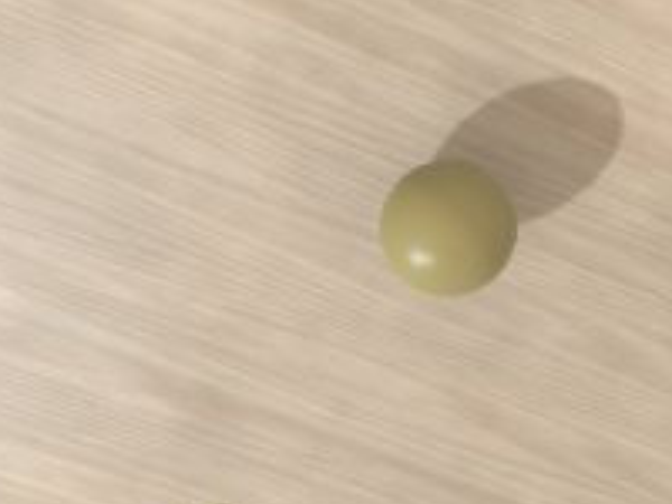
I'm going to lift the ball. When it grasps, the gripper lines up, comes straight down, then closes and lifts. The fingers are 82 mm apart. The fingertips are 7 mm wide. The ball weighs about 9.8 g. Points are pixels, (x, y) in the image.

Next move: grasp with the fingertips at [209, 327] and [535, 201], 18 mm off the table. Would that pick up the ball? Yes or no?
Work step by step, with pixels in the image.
Way in: clear.
The fingers overlap it by 14 mm from their tips.
Width at the pads: 30 mm
Once gripped, the pads press on it about 10° from head-on.
Weight: about 9.8 g
Center of mass: [448, 227], 1 mm horizontally from the middle of where it's gripped
The pads can hold that.
Answer: Yes
